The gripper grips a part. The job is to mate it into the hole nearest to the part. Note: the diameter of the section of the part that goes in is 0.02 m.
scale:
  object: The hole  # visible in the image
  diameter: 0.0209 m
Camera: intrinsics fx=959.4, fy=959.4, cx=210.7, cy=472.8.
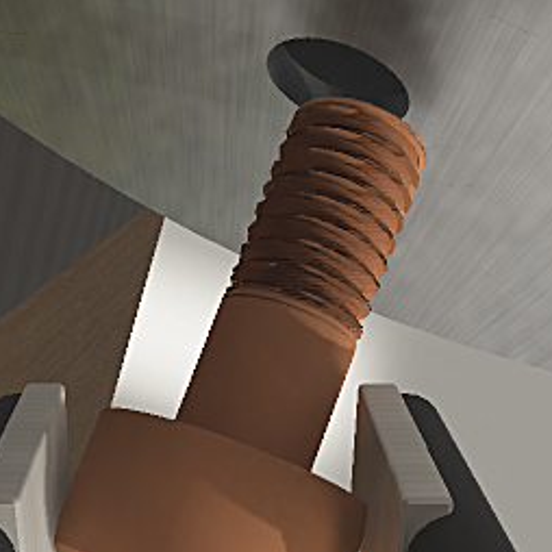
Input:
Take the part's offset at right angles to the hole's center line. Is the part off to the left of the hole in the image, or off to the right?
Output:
It's off to the right.
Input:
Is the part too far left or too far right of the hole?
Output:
right
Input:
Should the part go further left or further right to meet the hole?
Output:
left
